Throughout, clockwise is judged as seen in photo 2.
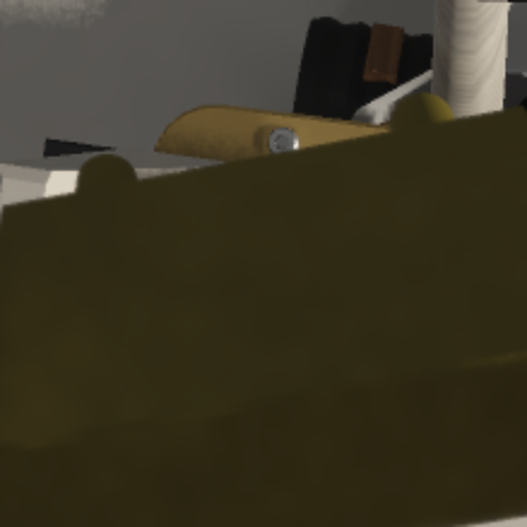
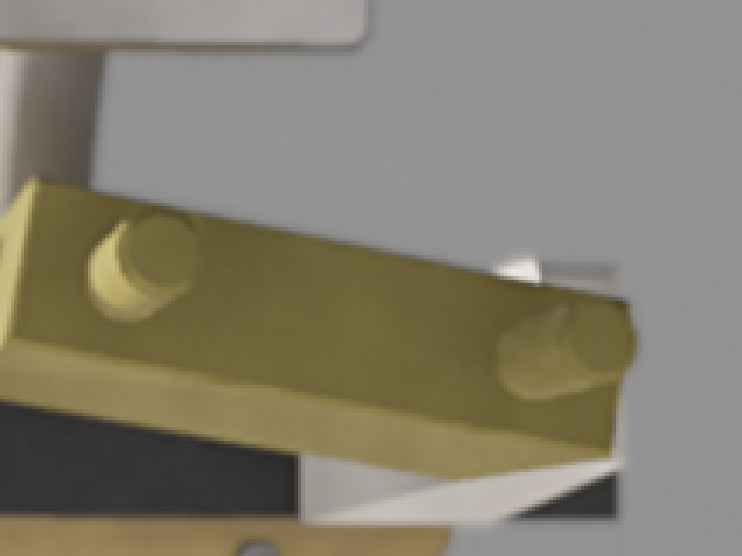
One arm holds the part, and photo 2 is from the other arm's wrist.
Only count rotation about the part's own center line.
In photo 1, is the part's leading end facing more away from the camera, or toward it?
Away

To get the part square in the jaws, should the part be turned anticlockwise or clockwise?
Anticlockwise

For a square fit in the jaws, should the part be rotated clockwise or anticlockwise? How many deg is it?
9° anticlockwise
